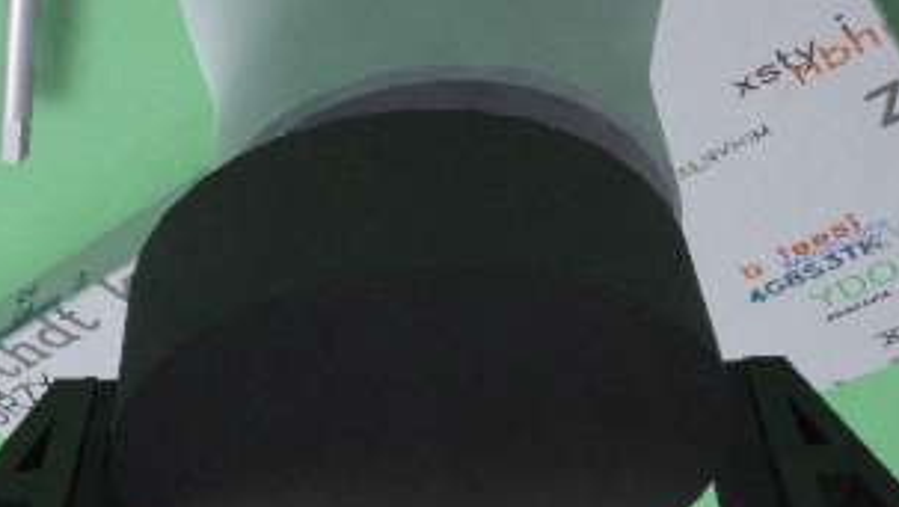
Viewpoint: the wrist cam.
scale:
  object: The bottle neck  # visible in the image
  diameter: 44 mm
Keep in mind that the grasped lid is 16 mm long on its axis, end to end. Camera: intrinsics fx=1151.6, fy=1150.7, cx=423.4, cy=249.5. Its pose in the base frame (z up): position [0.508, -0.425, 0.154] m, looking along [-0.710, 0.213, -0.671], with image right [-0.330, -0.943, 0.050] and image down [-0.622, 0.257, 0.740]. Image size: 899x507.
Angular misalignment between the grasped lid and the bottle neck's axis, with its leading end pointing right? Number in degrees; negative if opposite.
-1.4

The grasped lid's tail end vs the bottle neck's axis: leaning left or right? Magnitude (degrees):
Right, 1.4°

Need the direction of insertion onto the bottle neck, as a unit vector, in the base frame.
[0.00, 0.00, -1.00]

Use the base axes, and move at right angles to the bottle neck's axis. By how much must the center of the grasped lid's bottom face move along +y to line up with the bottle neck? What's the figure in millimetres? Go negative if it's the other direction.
-3.3

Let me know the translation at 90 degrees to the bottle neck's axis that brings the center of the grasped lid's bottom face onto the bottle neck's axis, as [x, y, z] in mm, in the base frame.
[-0.7, -3.3, 0.0]

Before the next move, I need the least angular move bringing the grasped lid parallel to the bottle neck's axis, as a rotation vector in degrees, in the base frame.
[-1, 0, 0]

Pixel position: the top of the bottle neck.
(445, 258)

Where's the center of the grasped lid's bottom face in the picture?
(413, 318)

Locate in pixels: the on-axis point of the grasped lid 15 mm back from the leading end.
(425, 463)

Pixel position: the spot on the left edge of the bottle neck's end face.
(218, 274)

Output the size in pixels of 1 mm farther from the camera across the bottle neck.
7.2

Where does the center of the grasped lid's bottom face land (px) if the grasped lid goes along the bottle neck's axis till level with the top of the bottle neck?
(410, 263)

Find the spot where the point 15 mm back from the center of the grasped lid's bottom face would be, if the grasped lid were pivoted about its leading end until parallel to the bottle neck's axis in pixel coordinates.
(421, 463)

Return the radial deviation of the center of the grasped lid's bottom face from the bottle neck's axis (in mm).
3.3 mm
